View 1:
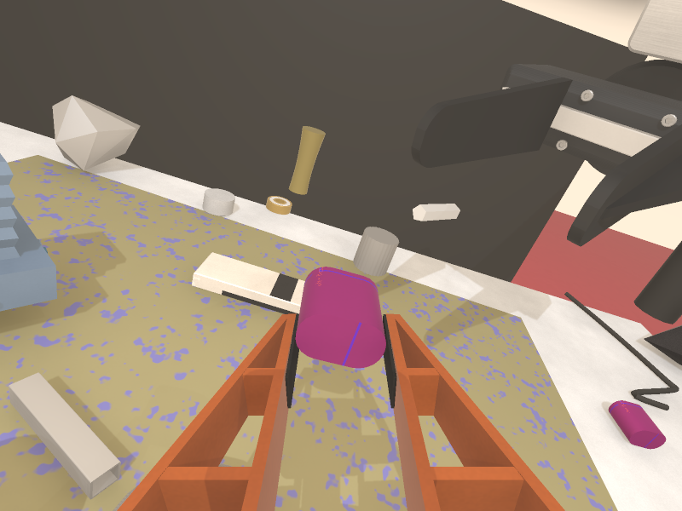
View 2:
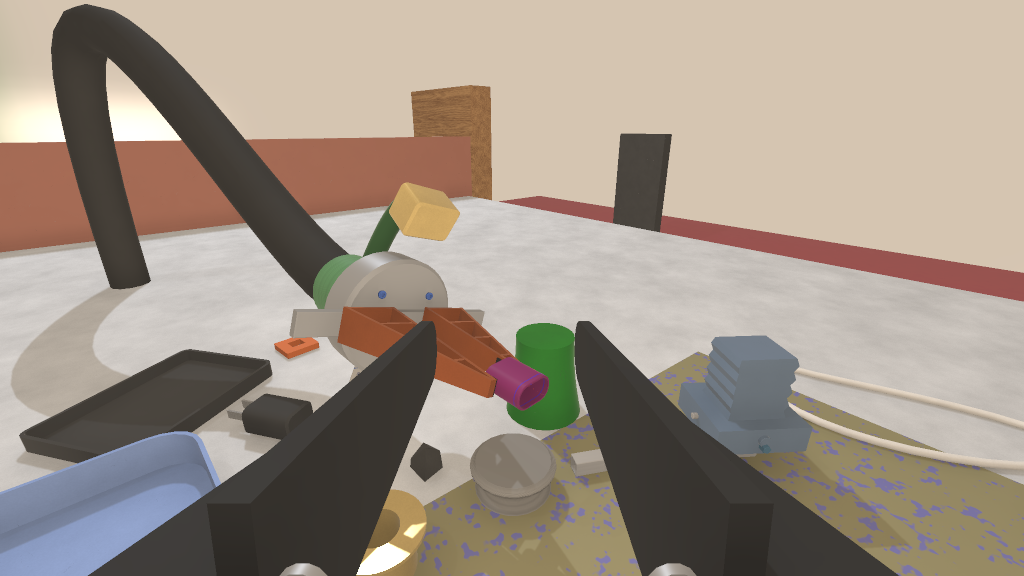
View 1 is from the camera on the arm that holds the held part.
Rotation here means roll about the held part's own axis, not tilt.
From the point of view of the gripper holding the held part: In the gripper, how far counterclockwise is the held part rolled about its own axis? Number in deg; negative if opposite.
-17.3
